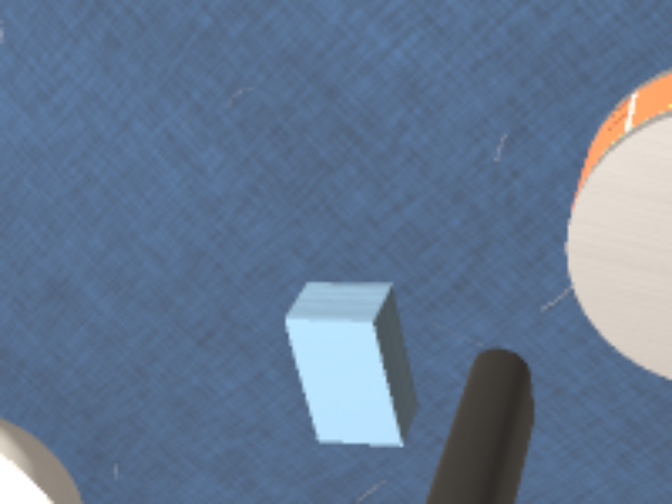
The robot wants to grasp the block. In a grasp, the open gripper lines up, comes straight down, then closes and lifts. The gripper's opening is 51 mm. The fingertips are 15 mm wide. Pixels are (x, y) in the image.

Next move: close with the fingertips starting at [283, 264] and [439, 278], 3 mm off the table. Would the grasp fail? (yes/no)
yes
